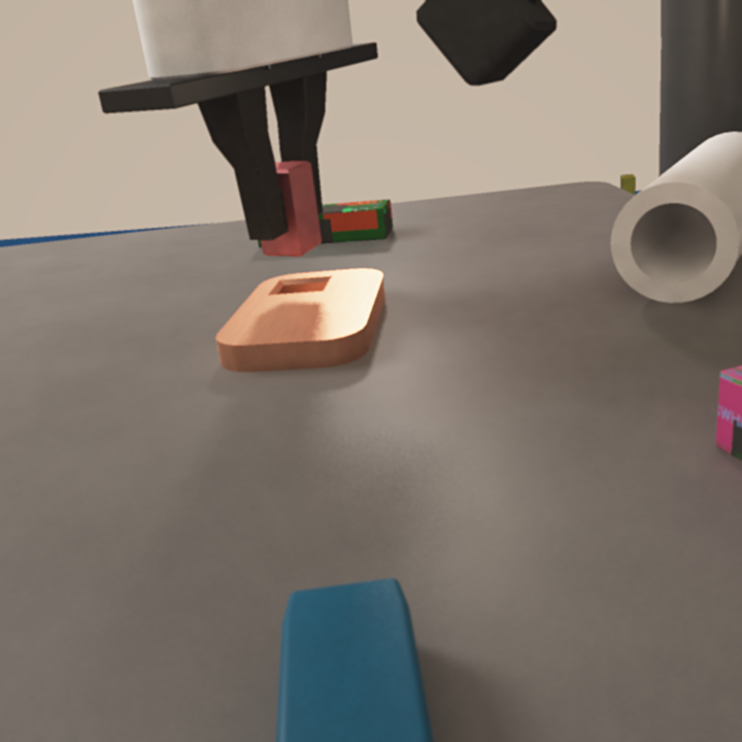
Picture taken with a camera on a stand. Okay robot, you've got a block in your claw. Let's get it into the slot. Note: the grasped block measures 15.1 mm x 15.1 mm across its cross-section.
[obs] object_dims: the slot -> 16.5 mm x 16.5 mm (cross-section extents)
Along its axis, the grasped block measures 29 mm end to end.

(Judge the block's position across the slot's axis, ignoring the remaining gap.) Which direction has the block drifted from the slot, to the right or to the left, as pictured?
It has drifted to the left.
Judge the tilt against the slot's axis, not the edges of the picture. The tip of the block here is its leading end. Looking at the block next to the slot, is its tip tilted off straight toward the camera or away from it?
Its tip is tilted off away from the camera.
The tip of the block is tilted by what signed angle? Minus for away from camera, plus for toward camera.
-3°
